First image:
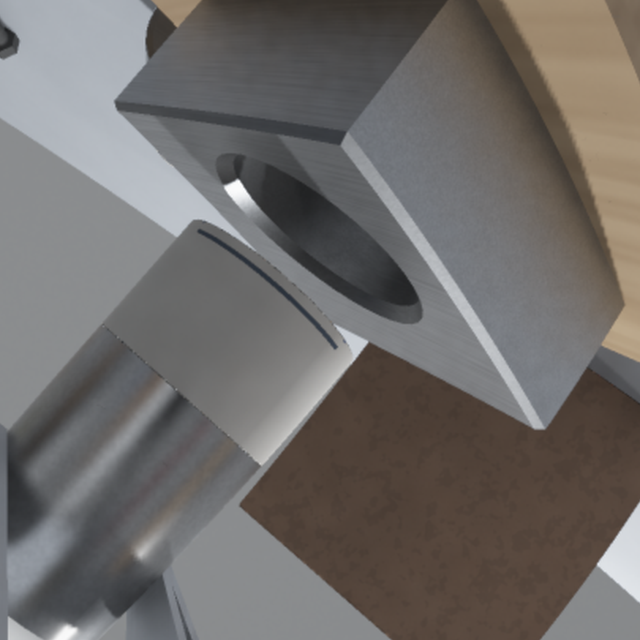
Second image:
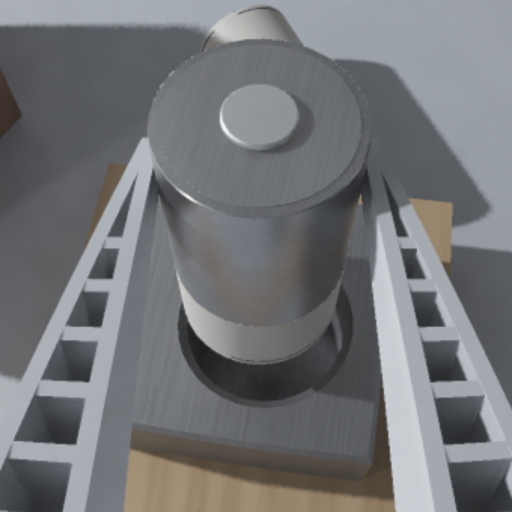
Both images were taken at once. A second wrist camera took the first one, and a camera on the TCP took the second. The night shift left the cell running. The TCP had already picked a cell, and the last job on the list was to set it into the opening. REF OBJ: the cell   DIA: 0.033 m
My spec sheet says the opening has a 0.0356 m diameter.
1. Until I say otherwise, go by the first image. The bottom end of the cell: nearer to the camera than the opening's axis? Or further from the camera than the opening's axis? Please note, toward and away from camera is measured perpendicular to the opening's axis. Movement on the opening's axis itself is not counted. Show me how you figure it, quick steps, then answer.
The first image: tip at [273, 289], opening at [317, 241]
The second image: tip at [259, 292], opening at [265, 322]
Let g be the gap along the axis, d the offset away from the first image's camera, and s the offset to the right in the first image
s ≈ -0.8 mm
In the first image it looks 10.2 mm out along the axis: 0.97 g + 0.26 d = 10.2
In the second image it looks 6.6 mm out along the axis: 0.35 g + 0.85 d - 0.39 s = 6.6
Solving: g = 9.6 mm, d = 3.4 mm
So: further

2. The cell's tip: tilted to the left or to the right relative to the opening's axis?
right
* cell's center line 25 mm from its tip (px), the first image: [167, 411]
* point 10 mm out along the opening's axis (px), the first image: [278, 291]
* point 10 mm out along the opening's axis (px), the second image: [264, 306]
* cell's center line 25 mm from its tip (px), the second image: [259, 237]
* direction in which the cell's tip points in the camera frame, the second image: [0.00, 0.55, 0.84]
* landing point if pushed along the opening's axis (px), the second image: [261, 308]
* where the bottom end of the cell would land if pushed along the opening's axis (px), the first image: [309, 242]
